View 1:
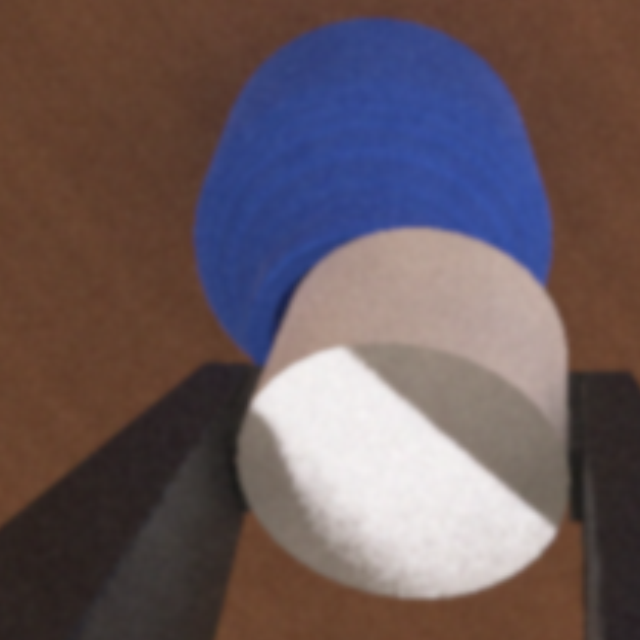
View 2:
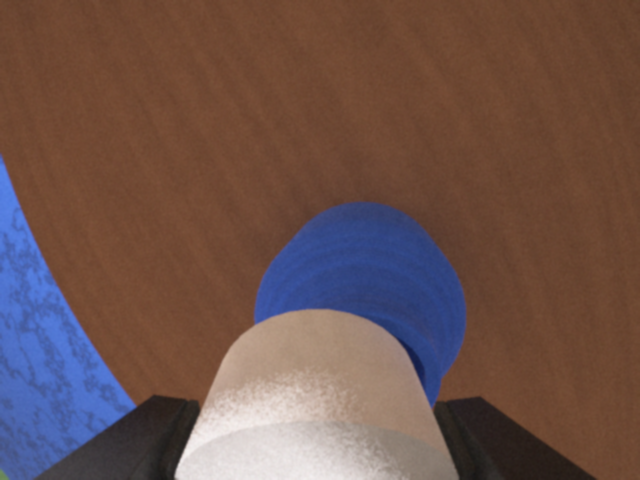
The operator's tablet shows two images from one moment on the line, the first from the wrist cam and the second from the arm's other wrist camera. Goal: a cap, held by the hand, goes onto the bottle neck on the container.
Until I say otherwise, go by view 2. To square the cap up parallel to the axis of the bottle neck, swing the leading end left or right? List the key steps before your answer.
Leading end at (316, 397)
20 mm back along its center line: (316, 469)
If it were straight, that would be at (300, 468)
The difference has a component of 16.2 px right
At about 6.1 px/mm, that's 16.2 / 6.1 = 2.7 mm
Its tail end leans asin(2.7 / 20) = 8° that way, so its leading end points left
=> Right

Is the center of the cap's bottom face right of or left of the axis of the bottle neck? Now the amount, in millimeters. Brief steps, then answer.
Leading end at (316, 397), bottle neck at (355, 388)
Gap along the axis ≈ 4.1 mm
Pushed straight on, it lands at (319, 386)
Its miss has a component of 36.3 px left
Scale that way ≈ 4.6 px/mm
Offset = 36.3 / 4.6 = 7.9 mm
=> Left, 7.9 mm

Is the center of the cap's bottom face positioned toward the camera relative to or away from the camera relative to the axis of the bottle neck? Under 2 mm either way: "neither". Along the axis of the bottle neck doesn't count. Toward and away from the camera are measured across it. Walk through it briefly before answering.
View 2: leading end at (316, 397), bottle neck at (355, 388)
View 1: leading end at (424, 353), bottle neck at (371, 341)
Let g be the gap along the axis, d the offset away from view 2's camera, and s the offset to the right in view 2
s ≈ -7.9 mm
In view 2 it looks 2.5 mm out along the axis: 0.6 g + 0.8 d + 0.07 s = 2.5
In view 1 it looks 1.5 mm out along the axis: 0.53 g - 0.85 d = 1.5
Solving: g = 4.1 mm, d = 0.8 mm
=> neither
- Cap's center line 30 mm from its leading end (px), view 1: (401, 481)
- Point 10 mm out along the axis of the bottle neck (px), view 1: (370, 378)
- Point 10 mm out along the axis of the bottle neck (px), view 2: (353, 418)
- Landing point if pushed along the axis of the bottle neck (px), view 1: (423, 338)
